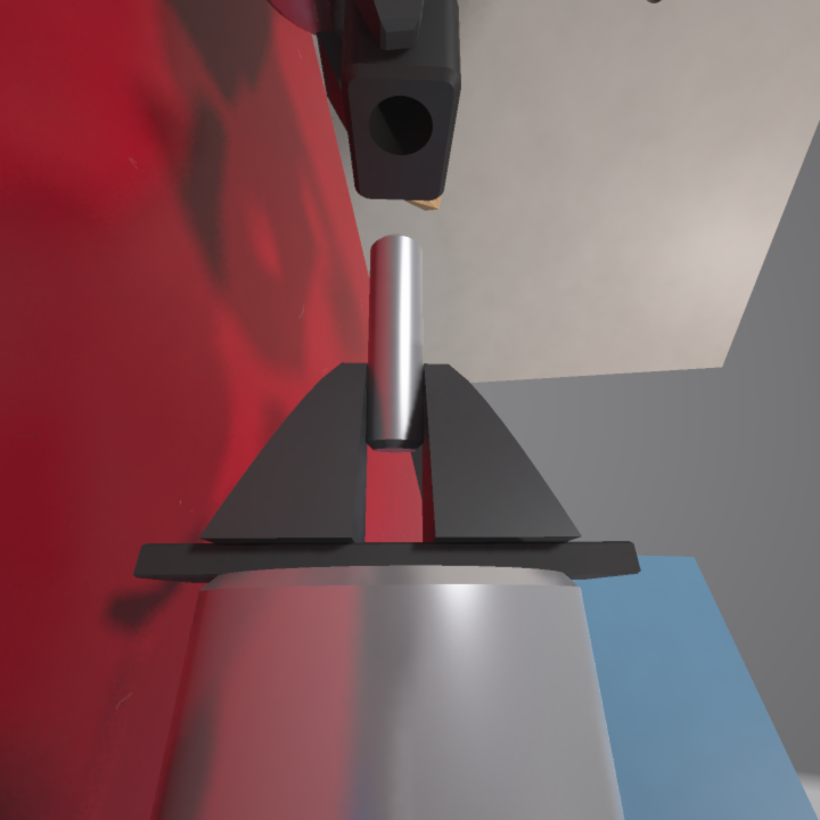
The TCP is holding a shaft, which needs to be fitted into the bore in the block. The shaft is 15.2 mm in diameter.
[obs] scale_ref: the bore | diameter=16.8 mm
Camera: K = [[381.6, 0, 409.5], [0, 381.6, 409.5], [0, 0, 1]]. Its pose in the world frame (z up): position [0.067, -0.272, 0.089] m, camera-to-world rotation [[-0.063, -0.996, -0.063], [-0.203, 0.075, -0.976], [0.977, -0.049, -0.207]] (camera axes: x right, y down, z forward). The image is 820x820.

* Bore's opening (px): (400, 127)
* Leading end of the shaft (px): (396, 246)
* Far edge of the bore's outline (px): (400, 155)
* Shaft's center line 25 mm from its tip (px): (395, 326)
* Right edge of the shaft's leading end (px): (415, 246)
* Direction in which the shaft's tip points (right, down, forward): [0.00, -0.98, 0.20]

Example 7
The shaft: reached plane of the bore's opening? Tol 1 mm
No
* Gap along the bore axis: 22.8 mm
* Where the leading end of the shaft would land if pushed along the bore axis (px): (397, 179)

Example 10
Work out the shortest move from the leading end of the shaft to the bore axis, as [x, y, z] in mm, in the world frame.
[4.4, 15.6, 5.1]

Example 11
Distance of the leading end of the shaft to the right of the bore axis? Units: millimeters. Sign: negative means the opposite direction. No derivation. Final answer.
-1.0

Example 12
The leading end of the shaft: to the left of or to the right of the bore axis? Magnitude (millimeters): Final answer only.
1.0 mm left

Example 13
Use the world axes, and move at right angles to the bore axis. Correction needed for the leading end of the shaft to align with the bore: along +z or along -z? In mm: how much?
5.1 mm +z

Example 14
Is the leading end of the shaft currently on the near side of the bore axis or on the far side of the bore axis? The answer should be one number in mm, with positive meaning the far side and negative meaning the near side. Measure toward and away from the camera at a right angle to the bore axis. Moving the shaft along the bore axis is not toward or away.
17.0

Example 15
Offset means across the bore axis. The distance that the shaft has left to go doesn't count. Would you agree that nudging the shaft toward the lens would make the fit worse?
No

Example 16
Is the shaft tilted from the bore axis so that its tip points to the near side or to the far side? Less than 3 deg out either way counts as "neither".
neither

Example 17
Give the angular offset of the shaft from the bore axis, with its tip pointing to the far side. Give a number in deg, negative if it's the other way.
0

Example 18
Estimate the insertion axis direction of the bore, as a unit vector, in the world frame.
[0.96, -0.27, 0.01]
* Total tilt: 0 deg
